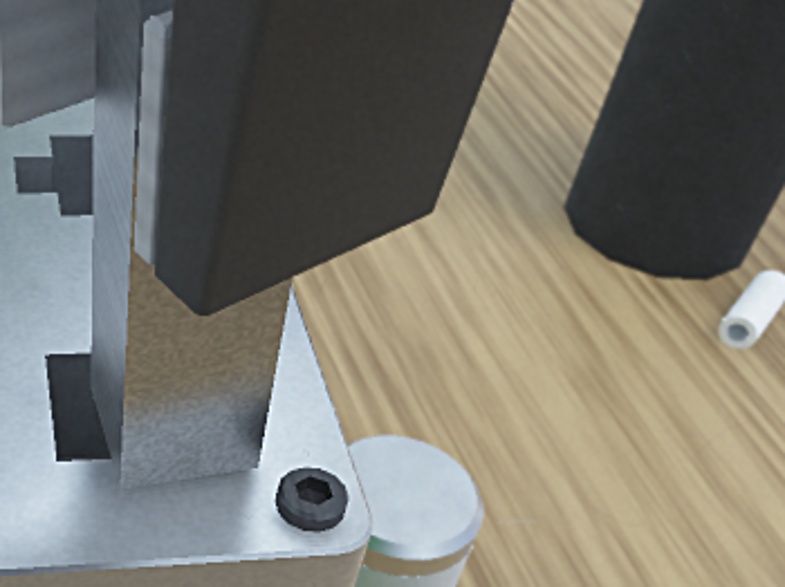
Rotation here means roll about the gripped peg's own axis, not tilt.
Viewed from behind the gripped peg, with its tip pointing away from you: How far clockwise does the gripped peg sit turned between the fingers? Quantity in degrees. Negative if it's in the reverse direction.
21.9

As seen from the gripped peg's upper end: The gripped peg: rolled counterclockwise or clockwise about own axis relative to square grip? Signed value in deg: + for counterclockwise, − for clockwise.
-21.9
